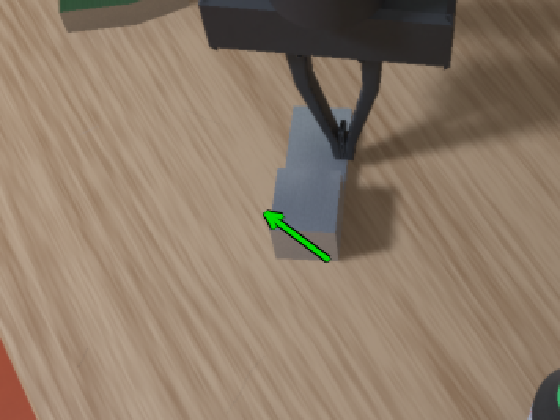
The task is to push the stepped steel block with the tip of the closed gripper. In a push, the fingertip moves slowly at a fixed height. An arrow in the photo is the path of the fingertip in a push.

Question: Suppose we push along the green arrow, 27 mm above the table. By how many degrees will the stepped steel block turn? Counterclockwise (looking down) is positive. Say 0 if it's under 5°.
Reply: -19
